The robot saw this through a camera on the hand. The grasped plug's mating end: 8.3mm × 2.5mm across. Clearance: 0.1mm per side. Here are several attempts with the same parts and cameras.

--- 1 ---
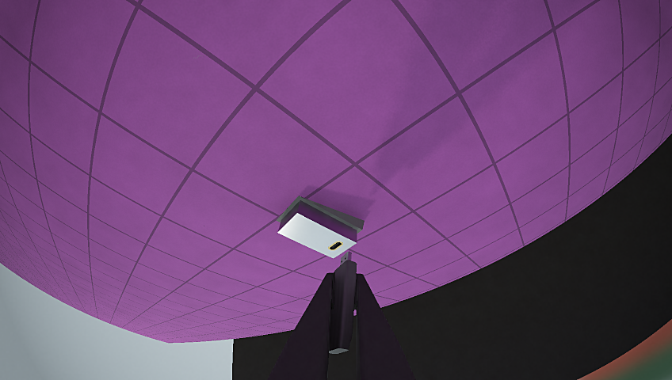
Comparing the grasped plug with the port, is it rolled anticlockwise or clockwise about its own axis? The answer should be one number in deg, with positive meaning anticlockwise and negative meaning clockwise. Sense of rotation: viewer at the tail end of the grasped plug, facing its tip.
9
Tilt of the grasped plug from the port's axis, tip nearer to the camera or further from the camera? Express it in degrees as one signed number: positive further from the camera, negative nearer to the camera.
2
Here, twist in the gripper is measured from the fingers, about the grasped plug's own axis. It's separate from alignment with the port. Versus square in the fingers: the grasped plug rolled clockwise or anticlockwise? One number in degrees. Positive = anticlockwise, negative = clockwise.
-28
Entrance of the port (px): (335,246)
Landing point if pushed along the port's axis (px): (346,242)

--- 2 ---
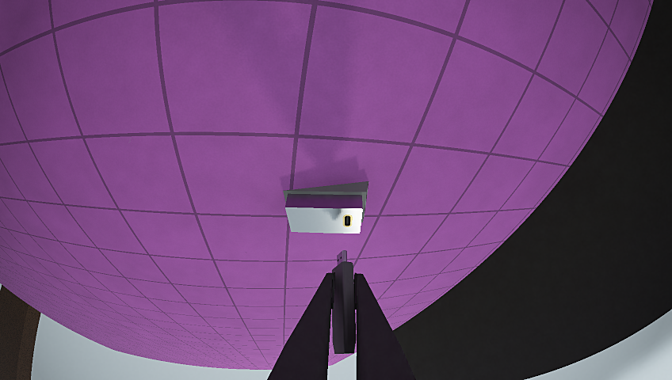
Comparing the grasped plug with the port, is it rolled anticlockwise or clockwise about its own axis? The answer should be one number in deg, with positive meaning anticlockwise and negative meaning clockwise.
-23
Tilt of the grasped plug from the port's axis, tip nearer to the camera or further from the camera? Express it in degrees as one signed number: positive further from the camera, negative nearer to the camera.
-6
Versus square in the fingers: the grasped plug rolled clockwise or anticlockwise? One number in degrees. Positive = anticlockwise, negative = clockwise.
-24
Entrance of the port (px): (347,220)
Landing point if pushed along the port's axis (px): (342,233)

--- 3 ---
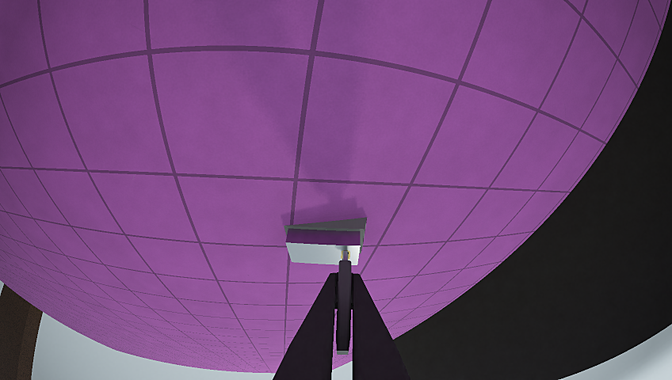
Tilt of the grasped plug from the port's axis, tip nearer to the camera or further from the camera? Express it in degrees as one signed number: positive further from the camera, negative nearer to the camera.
2
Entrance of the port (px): (345,255)
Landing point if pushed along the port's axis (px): (345,253)
